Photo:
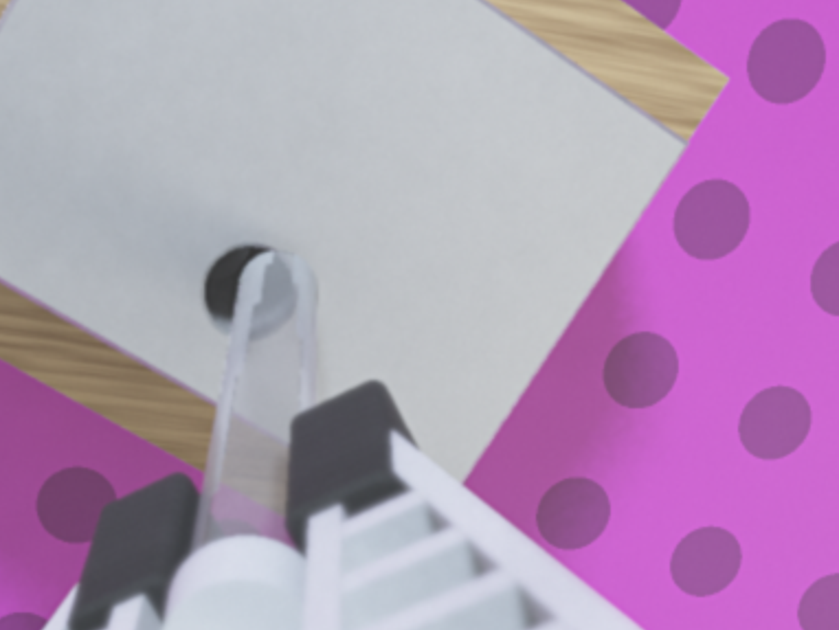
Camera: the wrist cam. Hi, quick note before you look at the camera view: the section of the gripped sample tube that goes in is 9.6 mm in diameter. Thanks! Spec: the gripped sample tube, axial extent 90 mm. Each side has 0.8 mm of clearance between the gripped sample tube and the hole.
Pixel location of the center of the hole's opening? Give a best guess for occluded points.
[249, 292]
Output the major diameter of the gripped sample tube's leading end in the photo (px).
72
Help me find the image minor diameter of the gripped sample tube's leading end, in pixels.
69
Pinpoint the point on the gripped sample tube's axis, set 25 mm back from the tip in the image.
[272, 353]
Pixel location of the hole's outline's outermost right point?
[294, 291]
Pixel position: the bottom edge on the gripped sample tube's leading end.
[278, 322]
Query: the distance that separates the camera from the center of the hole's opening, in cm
19.6 cm
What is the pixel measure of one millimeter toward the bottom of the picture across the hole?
8.1
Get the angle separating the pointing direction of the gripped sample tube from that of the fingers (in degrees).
0
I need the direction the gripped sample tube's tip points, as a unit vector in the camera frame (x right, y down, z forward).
[0.04, -0.41, 0.91]
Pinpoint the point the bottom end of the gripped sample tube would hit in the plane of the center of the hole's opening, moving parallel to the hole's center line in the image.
[274, 282]
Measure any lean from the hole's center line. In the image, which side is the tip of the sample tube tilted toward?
Right
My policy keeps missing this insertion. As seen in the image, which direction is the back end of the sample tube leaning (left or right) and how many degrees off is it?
Left, 10 degrees
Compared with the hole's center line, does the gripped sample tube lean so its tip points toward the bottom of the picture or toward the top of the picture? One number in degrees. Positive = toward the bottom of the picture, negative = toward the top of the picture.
-6
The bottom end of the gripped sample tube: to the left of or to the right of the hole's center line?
Right
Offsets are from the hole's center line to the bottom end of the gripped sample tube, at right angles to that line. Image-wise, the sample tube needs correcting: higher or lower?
Lower
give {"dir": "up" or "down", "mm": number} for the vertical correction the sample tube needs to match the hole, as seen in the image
{"dir": "down", "mm": 1.1}
